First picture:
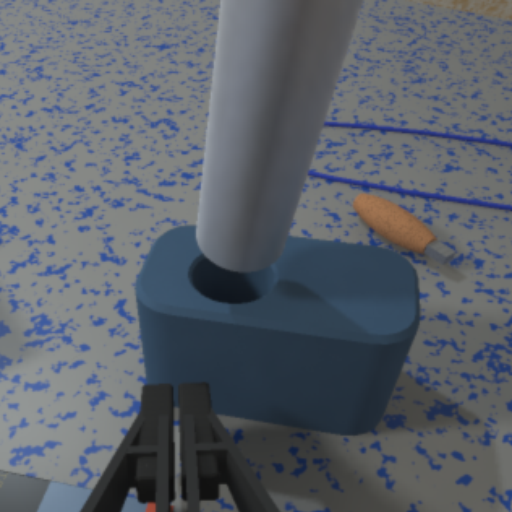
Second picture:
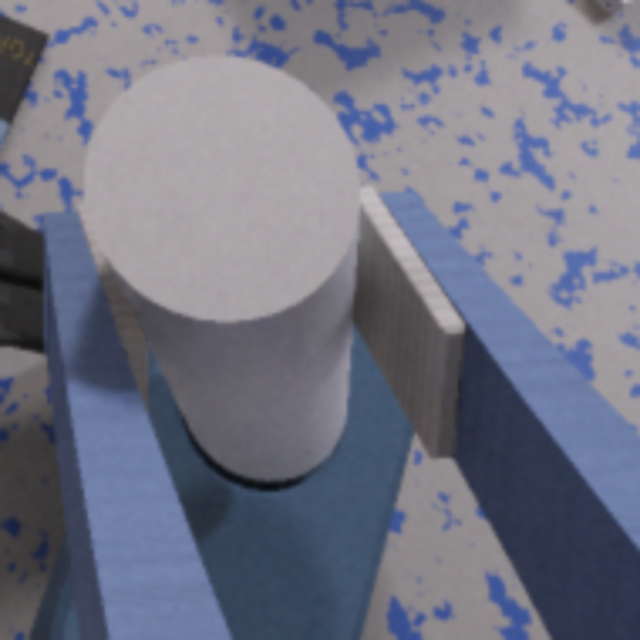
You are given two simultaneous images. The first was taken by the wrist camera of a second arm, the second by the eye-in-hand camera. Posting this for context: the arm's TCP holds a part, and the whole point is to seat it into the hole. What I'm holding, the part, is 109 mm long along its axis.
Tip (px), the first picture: (240, 236)
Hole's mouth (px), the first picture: (233, 273)
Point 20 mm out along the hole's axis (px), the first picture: (236, 208)
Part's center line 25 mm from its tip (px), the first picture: (257, 155)
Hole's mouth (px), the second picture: (258, 408)
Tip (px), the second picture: (262, 394)
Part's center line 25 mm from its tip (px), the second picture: (256, 363)
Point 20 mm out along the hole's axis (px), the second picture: (289, 379)
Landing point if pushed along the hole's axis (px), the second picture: (243, 413)
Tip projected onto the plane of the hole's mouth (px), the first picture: (238, 278)
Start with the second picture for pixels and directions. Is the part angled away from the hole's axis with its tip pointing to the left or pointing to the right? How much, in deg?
14 deg right
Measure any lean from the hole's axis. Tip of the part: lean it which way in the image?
Left
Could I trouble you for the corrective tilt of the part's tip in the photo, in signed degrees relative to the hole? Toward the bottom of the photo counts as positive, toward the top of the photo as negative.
+2°
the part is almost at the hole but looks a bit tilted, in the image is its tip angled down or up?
its tip is angled up.
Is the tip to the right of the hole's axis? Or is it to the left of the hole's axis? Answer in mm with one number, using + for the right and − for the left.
-2
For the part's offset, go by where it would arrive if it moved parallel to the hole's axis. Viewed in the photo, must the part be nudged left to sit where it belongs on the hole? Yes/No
No
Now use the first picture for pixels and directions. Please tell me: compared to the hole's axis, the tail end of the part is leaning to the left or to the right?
Right
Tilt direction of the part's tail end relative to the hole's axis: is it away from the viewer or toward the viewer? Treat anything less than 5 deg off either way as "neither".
Toward
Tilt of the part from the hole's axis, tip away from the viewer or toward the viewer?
Away
